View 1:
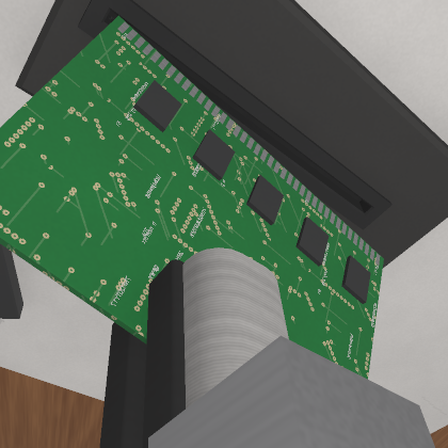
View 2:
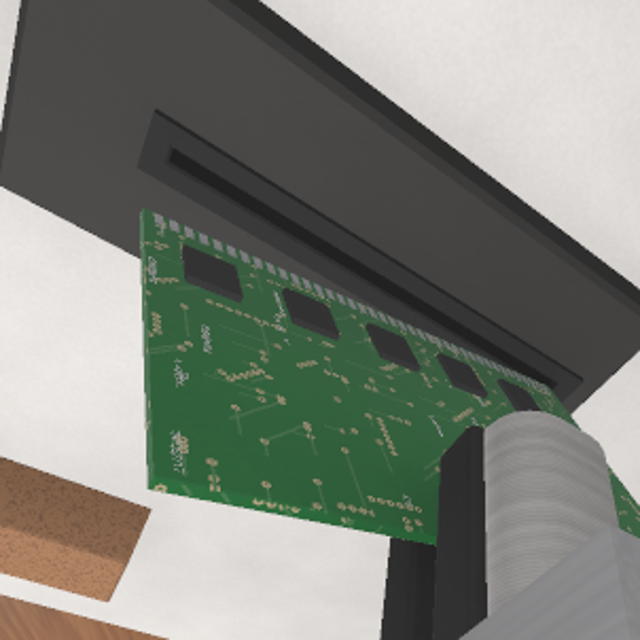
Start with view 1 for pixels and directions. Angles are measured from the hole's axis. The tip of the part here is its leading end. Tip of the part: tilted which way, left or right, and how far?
21° to the right
